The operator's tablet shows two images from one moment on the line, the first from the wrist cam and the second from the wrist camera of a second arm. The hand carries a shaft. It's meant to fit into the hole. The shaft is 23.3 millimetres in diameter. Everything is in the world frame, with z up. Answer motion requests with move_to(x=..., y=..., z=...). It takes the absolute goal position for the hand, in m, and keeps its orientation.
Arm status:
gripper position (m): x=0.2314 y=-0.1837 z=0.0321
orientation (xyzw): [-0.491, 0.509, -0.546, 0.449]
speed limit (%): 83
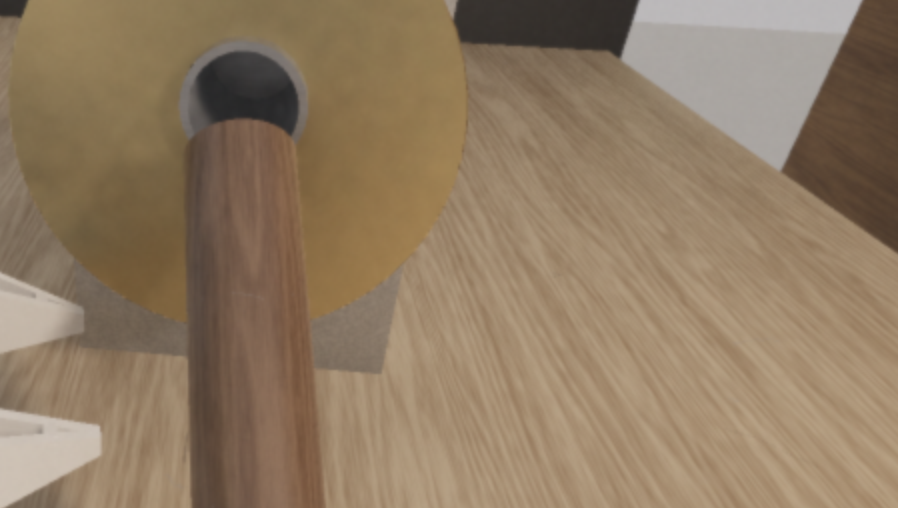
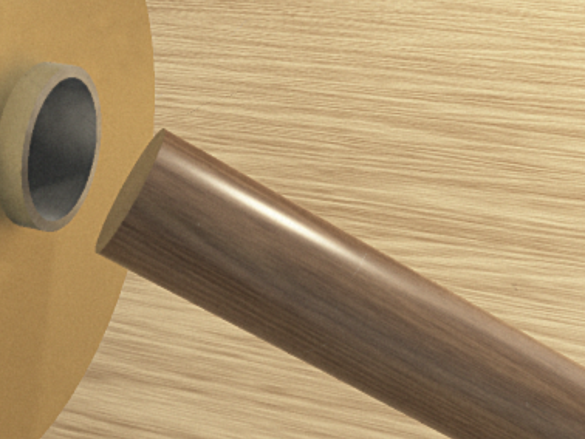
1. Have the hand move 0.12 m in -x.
move_to(x=0.1114, y=-0.1837, z=0.0321)
